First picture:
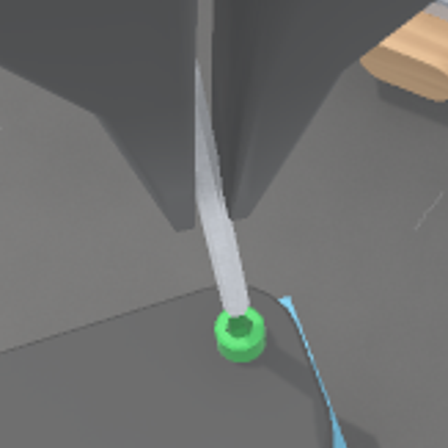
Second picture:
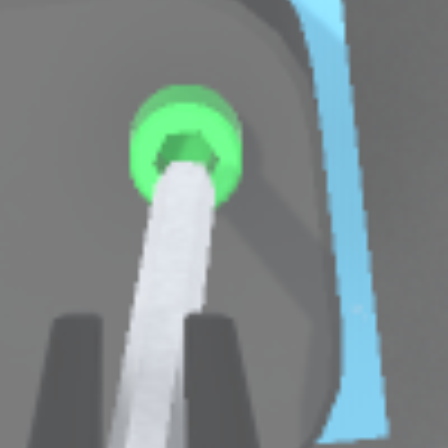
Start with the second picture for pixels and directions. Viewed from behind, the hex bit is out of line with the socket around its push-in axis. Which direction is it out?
Clockwise

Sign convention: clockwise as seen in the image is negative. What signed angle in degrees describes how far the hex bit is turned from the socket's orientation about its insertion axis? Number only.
-12

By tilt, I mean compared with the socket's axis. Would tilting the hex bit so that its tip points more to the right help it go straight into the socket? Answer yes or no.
no

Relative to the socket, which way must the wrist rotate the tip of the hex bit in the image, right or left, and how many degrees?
Left, 3 degrees

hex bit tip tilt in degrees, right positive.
3
